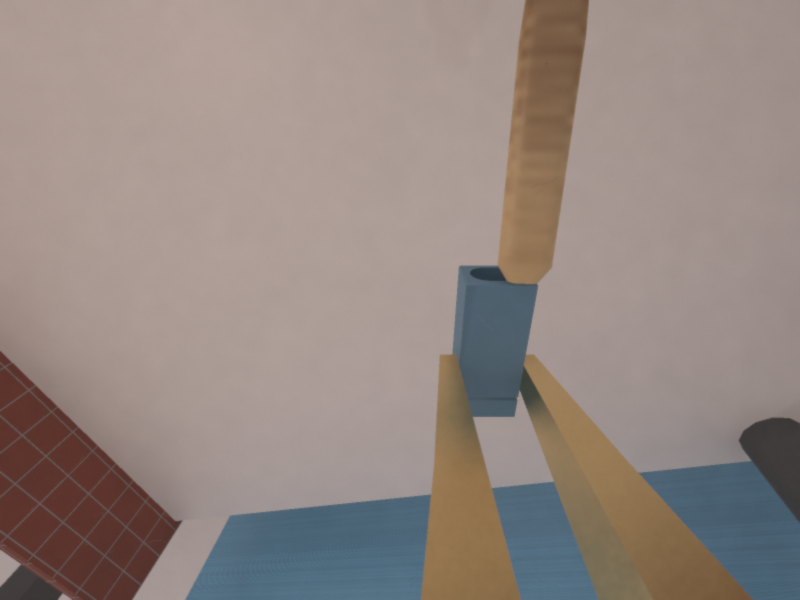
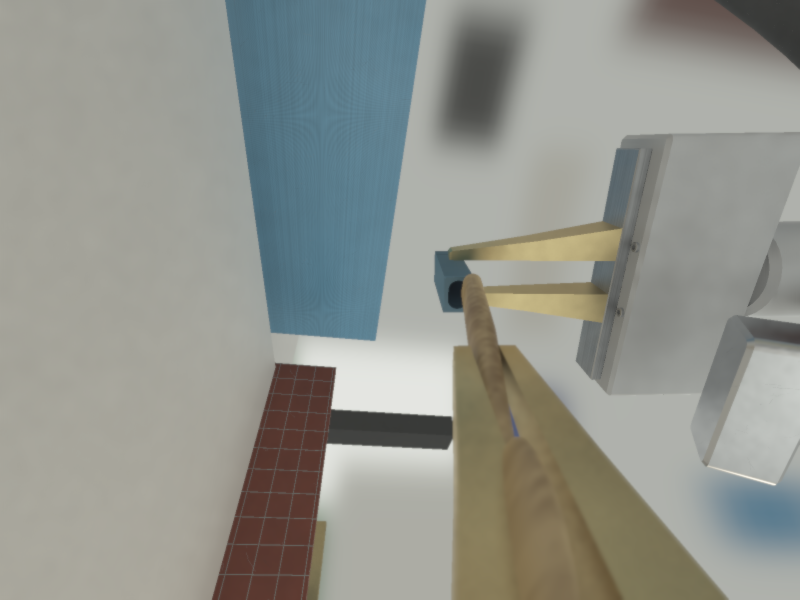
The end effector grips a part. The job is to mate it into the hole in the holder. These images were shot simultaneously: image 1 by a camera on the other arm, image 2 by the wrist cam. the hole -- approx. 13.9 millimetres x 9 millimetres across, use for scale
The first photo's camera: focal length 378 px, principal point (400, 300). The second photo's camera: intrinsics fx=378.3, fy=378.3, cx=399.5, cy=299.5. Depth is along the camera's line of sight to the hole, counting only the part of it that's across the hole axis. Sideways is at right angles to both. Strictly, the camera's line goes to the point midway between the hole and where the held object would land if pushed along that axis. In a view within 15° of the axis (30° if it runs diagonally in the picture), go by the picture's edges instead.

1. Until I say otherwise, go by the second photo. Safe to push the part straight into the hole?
Not yet. Tilt the part's tail end 5.8 degrees right and 3.1 degrees to the far side, pivoting on its leading end. Turn it 7.0 degrees counterclockwise, as seen from its tail end. Shift the part 0.72 cm left and 0.22 cm to the far side. Then push it straight in.
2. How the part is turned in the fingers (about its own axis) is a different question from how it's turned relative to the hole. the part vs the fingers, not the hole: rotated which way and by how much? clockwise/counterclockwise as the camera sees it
clockwise, 7.0°
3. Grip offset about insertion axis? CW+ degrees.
+7.0°
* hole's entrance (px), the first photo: (496, 273)
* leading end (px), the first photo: (522, 280)
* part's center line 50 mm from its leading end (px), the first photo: (550, 45)
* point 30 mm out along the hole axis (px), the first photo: (511, 151)
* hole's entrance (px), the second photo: (457, 294)
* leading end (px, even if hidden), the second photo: (470, 284)
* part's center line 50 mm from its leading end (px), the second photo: (481, 336)
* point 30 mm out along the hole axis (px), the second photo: (470, 324)
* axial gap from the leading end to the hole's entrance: 0.04 cm
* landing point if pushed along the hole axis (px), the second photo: (470, 284)
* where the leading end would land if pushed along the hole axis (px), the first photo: (522, 282)
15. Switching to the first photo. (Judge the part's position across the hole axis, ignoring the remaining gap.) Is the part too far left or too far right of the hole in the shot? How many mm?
Right, 6.6 mm
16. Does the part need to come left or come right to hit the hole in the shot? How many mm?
Left, 6.6 mm
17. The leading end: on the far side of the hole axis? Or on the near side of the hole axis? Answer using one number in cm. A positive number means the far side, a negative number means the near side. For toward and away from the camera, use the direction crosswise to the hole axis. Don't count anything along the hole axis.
-0.36
